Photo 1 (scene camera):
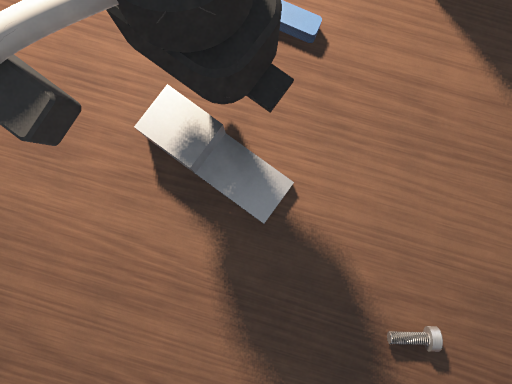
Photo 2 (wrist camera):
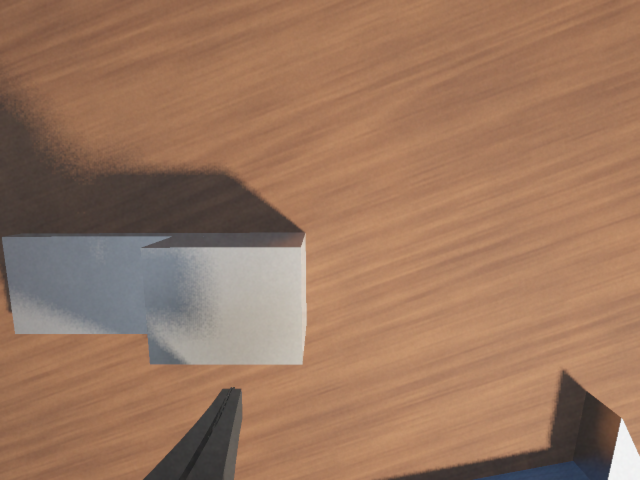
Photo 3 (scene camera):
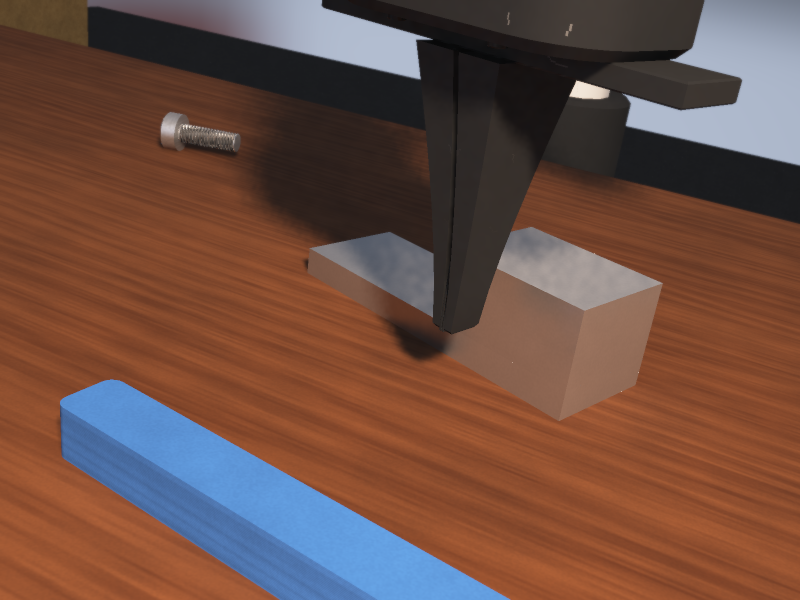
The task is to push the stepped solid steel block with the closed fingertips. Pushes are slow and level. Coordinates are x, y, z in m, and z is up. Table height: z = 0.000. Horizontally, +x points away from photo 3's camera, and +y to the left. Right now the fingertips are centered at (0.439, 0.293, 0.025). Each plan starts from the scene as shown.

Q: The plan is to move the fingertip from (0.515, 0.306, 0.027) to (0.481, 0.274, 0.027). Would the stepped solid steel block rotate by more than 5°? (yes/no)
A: no

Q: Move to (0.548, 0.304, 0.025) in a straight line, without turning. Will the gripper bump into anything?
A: Yes.

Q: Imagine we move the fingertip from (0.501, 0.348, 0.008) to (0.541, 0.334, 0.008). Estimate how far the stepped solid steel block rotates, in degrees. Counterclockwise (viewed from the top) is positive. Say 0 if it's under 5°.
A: -13

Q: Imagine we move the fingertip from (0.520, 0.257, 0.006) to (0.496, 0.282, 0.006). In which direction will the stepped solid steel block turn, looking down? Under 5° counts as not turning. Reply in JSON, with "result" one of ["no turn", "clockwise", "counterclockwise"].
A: {"result": "counterclockwise"}

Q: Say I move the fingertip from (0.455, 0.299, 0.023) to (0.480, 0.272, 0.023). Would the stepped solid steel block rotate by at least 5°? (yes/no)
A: no

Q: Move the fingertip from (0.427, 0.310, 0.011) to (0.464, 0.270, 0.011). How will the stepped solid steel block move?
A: It slides, and turns counterclockwise by about 10° (seen from above).

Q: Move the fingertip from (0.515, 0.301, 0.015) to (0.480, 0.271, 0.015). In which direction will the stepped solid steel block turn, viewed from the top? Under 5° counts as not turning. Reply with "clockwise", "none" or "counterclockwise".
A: none

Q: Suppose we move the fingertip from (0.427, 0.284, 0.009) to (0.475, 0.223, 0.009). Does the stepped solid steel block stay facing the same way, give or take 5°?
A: No.

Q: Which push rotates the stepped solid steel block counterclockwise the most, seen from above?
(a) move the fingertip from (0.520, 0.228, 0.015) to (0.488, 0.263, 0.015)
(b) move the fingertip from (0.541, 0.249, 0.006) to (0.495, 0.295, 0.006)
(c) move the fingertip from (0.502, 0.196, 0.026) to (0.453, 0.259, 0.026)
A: (b)

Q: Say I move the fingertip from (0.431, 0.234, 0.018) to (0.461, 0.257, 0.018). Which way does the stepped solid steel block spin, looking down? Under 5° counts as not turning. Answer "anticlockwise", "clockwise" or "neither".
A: neither

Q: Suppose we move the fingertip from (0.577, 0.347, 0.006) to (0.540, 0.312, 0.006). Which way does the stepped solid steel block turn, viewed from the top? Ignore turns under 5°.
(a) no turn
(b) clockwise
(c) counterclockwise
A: a

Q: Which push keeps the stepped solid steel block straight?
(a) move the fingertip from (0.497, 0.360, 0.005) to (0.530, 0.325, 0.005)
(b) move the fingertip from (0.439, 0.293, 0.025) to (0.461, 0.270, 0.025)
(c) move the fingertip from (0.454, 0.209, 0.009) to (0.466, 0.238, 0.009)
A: (c)

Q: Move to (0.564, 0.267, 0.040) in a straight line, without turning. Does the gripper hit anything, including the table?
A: Yes.

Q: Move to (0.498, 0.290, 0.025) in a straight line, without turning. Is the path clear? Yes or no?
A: No
